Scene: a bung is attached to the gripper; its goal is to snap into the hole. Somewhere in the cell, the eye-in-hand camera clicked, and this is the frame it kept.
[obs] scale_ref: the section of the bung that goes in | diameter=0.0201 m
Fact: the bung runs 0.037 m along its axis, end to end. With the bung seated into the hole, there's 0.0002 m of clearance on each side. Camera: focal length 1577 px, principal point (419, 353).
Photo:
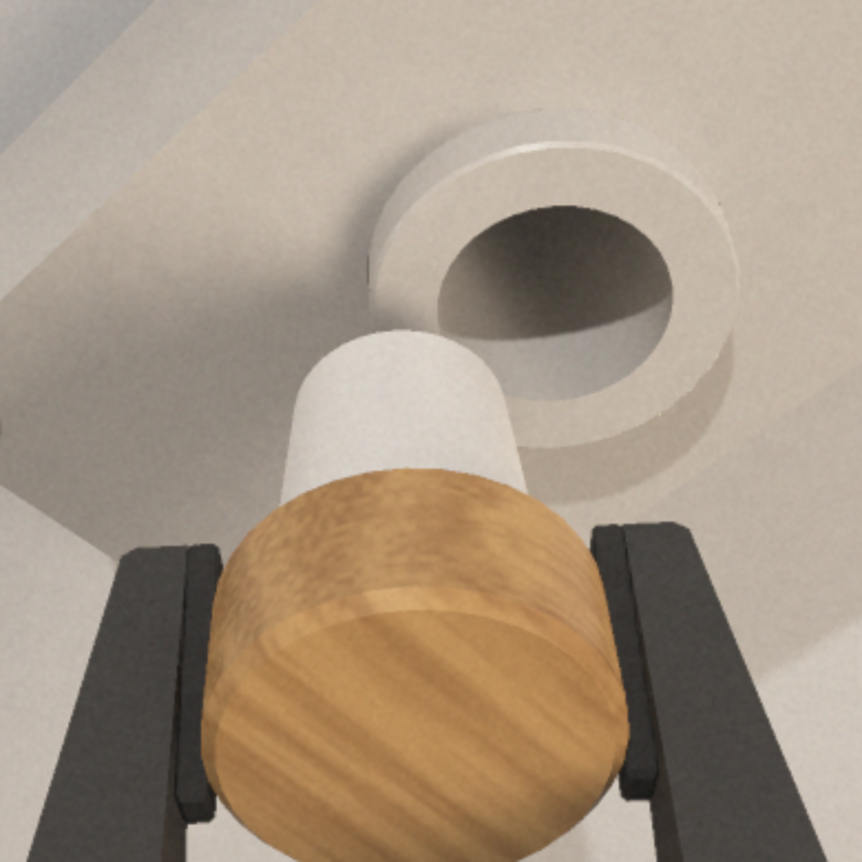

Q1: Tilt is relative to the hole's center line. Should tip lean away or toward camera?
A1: toward
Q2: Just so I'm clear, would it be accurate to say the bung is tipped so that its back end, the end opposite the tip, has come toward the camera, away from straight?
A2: Yes
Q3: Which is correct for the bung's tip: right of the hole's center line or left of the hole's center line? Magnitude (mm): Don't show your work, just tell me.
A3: 14.2 mm left
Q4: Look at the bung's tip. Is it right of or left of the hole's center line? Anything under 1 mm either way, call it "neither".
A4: Left
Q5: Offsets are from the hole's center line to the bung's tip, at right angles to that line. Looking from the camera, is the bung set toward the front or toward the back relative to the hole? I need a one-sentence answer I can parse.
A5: It is set toward the back.
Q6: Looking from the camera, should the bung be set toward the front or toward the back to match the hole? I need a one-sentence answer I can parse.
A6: It should be set toward the front.
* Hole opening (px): (555, 307)
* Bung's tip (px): (400, 418)
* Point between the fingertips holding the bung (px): (406, 547)
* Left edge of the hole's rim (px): (437, 321)
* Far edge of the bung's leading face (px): (412, 500)
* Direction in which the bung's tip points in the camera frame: [-0.04, -0.56, 0.82]
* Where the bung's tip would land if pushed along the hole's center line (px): (397, 365)
